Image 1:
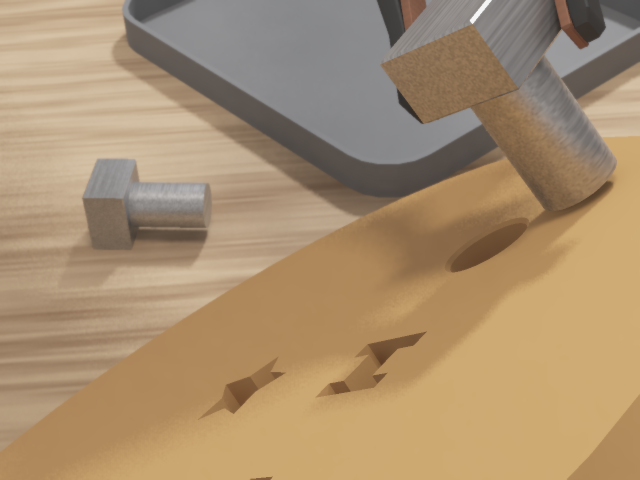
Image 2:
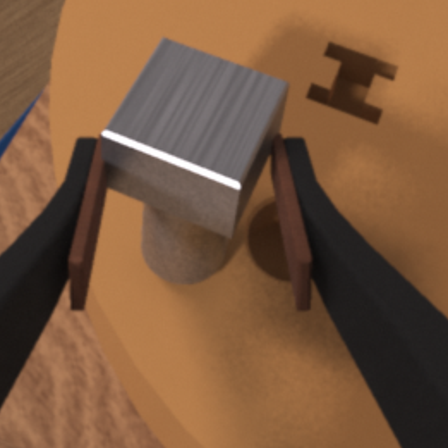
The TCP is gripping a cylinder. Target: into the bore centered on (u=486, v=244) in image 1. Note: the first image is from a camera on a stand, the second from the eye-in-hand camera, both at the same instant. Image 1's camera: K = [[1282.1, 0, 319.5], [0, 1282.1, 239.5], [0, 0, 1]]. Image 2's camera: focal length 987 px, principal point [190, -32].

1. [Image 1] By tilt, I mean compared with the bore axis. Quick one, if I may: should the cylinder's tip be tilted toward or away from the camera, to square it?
Toward

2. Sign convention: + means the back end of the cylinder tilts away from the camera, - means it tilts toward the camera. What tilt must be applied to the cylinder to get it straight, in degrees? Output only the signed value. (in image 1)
+6.9

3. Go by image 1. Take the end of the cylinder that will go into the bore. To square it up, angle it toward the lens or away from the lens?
Toward the lens

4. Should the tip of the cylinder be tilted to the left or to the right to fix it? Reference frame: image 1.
The tip should be tilted to the left.

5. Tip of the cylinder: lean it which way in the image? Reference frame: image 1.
Left

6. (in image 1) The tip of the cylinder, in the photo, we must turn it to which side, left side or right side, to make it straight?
left

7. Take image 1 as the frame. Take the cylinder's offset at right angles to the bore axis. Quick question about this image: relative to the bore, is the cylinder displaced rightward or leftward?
It's displaced rightward.

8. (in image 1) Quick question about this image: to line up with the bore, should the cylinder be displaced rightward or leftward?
It should be displaced leftward.

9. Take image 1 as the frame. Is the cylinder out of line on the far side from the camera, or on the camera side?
On the camera side, 4 mm.

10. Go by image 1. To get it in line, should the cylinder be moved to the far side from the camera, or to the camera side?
To the far side from the camera, 4 mm.

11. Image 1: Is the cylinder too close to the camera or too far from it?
Too close
